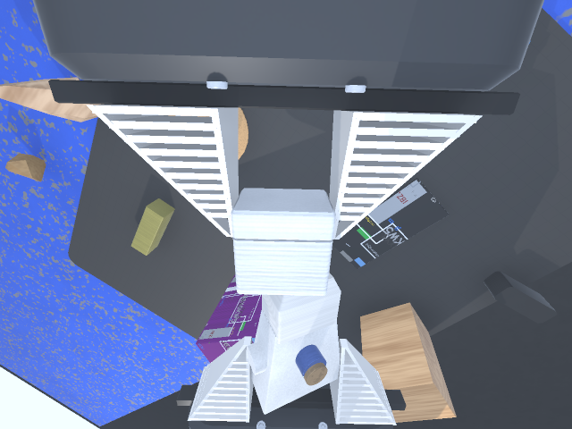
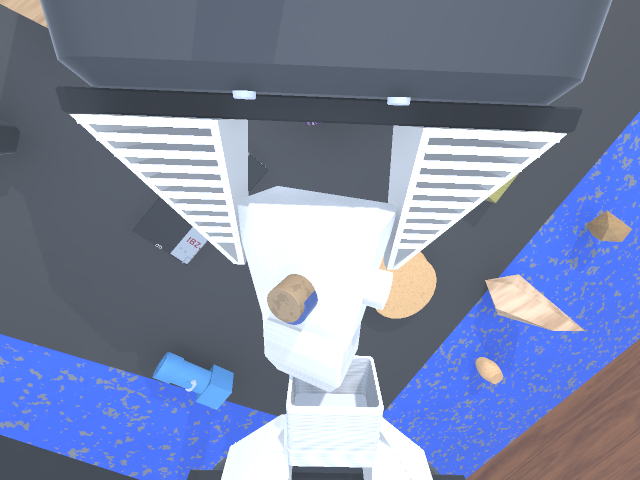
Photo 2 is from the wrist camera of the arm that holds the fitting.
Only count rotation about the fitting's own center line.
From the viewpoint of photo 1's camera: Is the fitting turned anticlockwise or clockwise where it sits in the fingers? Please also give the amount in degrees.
25° anticlockwise

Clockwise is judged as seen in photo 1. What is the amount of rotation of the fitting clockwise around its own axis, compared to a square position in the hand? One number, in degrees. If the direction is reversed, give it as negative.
-25

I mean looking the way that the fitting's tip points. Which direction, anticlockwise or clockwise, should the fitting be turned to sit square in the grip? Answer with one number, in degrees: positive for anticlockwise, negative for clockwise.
25
